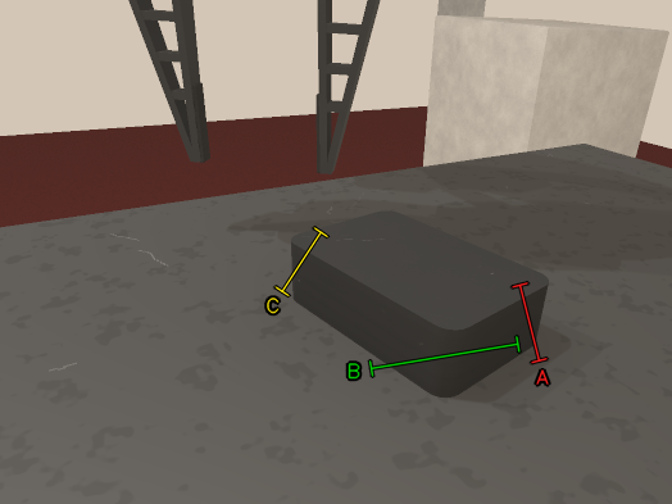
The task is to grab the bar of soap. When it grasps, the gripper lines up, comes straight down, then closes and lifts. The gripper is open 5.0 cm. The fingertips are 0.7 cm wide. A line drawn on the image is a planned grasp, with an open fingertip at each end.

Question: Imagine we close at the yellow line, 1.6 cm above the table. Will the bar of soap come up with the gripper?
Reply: No
